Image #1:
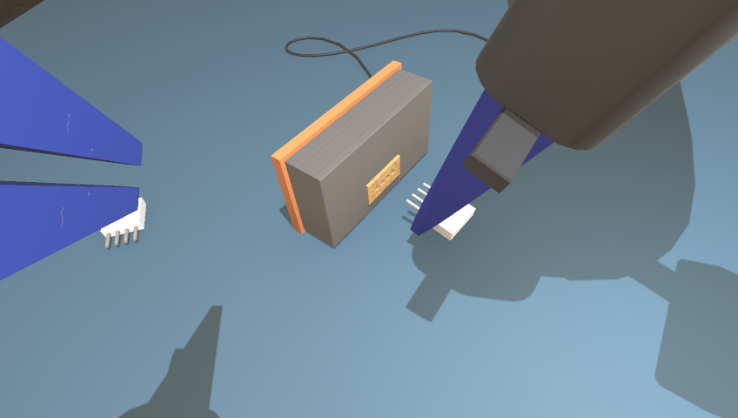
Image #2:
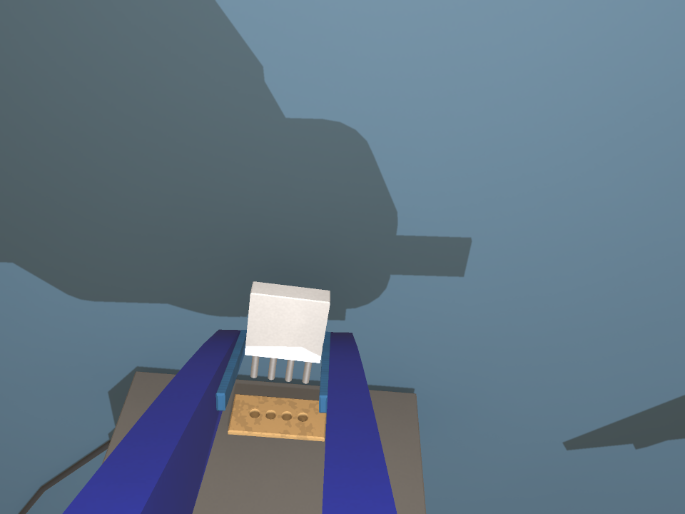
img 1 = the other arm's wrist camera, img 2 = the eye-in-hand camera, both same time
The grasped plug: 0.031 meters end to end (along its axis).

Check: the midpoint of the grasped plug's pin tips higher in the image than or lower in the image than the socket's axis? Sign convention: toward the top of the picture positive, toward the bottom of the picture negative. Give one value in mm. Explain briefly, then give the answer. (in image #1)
Tip at x=415, y=192, socket at x=385, y=180
Gap along the axis ≈ 20.4 mm
Pushed straight in, it lands at x=384, y=177
Its miss has a component of 2.7 px toward the top of the picture
Scale that way ≈ 1.78 px/mm
Offset = 2.7 / 1.78 = 1.5 mm
Answer: +1.5

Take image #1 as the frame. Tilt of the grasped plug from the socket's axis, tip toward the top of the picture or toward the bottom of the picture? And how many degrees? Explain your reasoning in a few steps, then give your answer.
Tip at x=415, y=192
30 mm back along its center line: x=461, y=223
If it were straight, that would be at x=464, y=216
The difference has a component of 7.7 px toward the bottom of the picture
At about 1.96 px/mm, that's 7.7 / 1.96 = 3.9 mm
Its rear end leans asin(3.9 / 30) = 7° that way, so its tip points toward the top of the picture
Answer: 7° up

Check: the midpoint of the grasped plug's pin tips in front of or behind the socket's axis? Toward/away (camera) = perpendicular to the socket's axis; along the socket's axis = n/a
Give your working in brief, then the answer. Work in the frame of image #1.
Image #1: tip at x=415, y=192, socket at x=385, y=180
Image #2: tip at x=279, y=378, socket at x=278, y=415
Let g be the gap along the axis, d the offset away from image #1's camera, and s the offset downward in image #1
s ≈ -1.5 mm
In image #1 it looks 17.6 mm out along the axis: 0.9 g + 0.43 d = 17.6
In image #2 it looks -0.2 mm across the axis (right is positive): -0.56 d + 0.83 s = -0.2
Solving: g = 20.4 mm, d = -1.9 mm
Answer: In front

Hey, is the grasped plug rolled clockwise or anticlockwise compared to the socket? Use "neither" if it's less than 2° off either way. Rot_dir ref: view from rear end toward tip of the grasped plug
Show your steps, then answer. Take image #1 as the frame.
Across its tip, its midline runs from x=405, y=201 to x=424, y=182
Matched to the socket, that would run from x=405, y=201 to x=424, y=183
So it's rolled about 1° anticlockwise
Answer: neither

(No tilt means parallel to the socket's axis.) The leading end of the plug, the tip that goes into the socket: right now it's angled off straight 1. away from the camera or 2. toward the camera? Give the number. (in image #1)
2

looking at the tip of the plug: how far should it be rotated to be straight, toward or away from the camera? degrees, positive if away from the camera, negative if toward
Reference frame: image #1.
+4°

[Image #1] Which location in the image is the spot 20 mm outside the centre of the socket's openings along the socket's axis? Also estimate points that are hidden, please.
x=414, y=194

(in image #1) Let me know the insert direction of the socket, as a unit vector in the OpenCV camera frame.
[-0.79, -0.43, 0.44]

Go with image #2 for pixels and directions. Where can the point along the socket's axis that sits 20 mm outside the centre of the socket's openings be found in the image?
x=280, y=373

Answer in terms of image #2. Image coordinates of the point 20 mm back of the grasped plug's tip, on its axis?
x=286, y=324

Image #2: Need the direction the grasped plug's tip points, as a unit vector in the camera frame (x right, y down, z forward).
[-0.15, 0.85, 0.50]

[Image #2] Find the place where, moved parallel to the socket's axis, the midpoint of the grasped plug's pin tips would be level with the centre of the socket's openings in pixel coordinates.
x=277, y=421

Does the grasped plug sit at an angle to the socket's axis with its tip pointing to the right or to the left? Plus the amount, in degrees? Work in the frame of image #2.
4° left

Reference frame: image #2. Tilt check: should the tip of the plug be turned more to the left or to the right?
right
